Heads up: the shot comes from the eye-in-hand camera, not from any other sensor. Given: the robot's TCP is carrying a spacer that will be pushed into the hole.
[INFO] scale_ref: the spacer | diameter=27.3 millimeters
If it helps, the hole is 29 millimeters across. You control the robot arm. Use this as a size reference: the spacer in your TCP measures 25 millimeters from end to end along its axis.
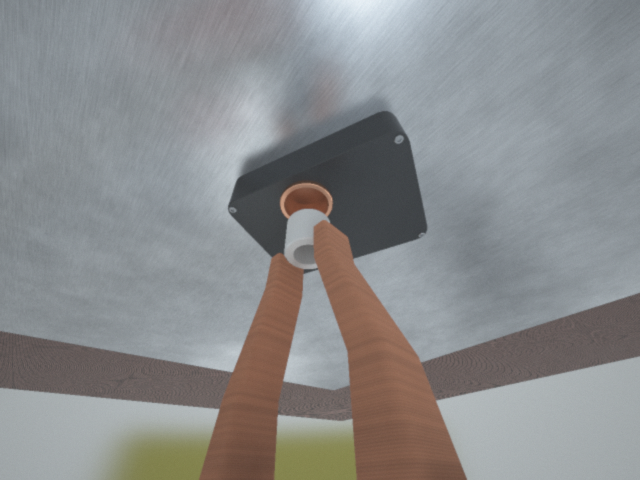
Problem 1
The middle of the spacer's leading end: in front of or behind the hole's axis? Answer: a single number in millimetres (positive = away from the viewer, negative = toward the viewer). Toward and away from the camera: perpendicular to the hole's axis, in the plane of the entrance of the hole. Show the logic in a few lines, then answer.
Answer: Leading end at (308, 225), hole at (306, 205)
Gap along the axis ≈ 11.4 mm
Pushed straight in, it lands at (308, 213)
Its miss has a component of 8.0 px away from the viewer
Scale that way ≈ 1.17 px/mm
Offset = 8.0 / 1.17 = 6.8 mm
Final answer: 6.8
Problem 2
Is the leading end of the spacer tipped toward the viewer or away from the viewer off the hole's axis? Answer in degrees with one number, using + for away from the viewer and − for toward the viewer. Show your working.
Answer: If it were straight, the spacer would be seen about 44° from end-on
It's seen about 42° from end-on
Its rear end leans 44 - 42 = 2° toward the viewer, so its leading end points away from the viewer
Final answer: 2
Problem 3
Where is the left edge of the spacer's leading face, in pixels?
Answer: (287, 225)
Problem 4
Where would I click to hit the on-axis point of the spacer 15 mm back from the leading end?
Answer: (308, 242)
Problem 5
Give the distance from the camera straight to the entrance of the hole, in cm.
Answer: 16.7 cm
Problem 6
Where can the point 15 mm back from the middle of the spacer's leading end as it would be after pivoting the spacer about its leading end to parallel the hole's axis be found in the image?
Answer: (308, 243)
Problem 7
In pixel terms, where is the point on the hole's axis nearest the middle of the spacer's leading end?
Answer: (306, 217)
